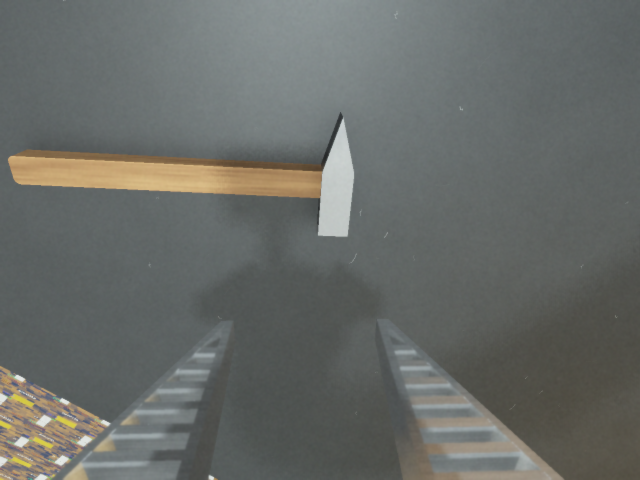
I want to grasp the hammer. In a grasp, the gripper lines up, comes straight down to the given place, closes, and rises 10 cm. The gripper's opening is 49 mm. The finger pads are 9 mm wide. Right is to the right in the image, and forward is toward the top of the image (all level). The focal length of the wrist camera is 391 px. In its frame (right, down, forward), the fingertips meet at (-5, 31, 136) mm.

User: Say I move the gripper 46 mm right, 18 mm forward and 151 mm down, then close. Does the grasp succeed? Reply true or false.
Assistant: false

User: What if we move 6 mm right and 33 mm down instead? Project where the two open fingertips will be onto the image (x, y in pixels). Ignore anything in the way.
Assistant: (260, 277) and (376, 276)

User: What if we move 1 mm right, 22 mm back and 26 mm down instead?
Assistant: (250, 331) and (364, 329)

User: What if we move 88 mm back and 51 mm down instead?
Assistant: (264, 390) and (350, 389)

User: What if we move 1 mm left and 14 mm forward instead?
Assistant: (228, 298) and (376, 297)

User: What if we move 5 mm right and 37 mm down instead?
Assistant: (259, 272) and (372, 271)

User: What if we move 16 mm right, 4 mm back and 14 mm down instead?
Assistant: (283, 312) and (410, 311)

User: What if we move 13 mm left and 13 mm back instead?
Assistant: (201, 358) and (337, 356)

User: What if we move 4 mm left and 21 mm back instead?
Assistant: (229, 374) and (361, 371)
